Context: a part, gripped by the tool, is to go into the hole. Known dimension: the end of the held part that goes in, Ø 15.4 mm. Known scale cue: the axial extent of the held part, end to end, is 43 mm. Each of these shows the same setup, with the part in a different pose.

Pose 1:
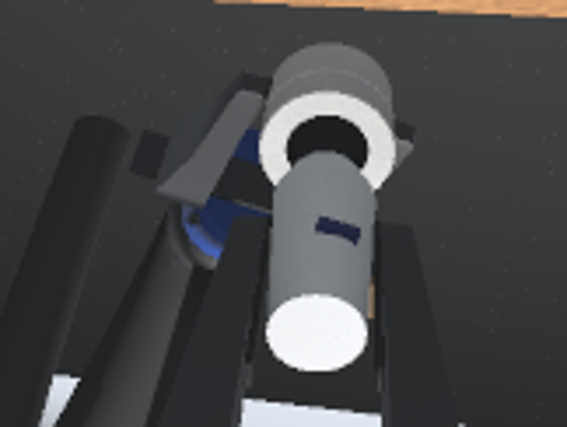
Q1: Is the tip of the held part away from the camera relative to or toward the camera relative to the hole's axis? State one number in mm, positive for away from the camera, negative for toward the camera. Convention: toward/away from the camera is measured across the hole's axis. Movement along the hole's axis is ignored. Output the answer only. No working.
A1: 0.0
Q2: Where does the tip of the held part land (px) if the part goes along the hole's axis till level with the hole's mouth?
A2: (327, 150)
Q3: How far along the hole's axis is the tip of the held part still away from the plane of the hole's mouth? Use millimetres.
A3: 10.9 mm

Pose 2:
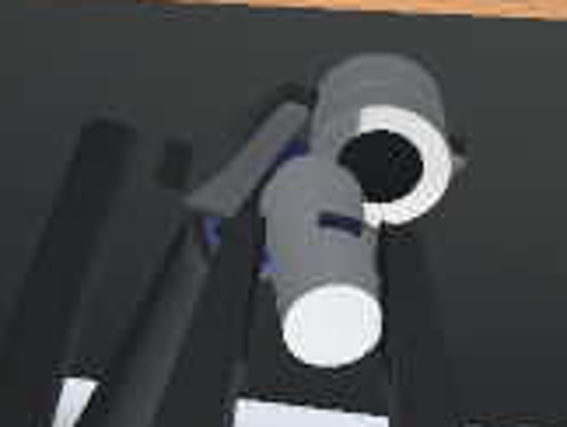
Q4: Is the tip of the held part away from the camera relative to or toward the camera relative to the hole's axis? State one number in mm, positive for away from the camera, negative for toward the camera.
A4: 3.5
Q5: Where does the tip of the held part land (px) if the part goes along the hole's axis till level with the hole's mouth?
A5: (308, 180)
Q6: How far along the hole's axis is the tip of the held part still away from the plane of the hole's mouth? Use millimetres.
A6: 1.2 mm

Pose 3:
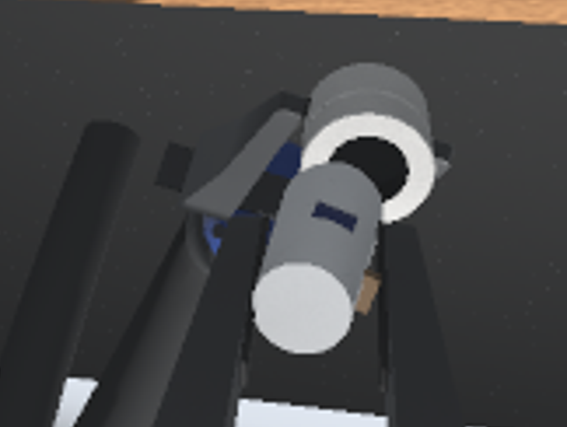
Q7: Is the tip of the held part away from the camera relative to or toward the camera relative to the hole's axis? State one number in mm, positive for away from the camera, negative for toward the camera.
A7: -1.6
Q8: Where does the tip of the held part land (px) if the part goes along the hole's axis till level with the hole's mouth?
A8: (338, 164)
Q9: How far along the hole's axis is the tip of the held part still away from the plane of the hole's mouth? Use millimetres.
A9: 10.7 mm

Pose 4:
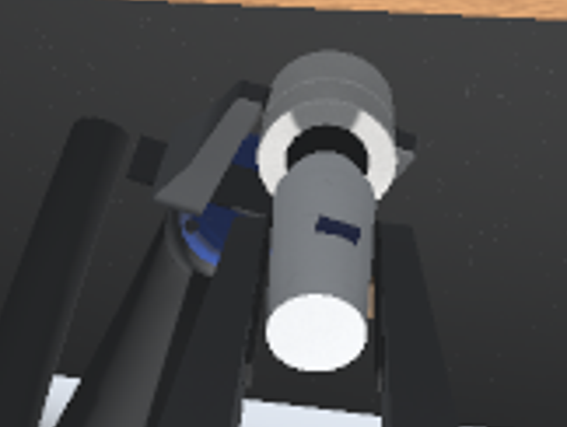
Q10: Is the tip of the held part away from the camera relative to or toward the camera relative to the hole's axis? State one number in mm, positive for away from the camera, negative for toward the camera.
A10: 0.4
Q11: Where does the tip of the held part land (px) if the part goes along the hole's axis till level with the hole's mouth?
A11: (326, 163)
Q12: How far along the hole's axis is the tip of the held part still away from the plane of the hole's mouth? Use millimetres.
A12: 6.3 mm

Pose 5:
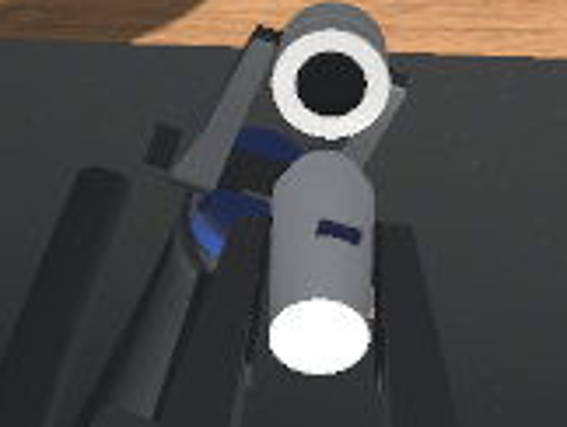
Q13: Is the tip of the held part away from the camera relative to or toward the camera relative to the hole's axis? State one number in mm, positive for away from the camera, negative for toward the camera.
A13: 2.9
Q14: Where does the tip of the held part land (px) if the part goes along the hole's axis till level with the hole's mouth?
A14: (329, 95)
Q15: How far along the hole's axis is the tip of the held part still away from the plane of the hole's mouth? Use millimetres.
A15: 42.1 mm
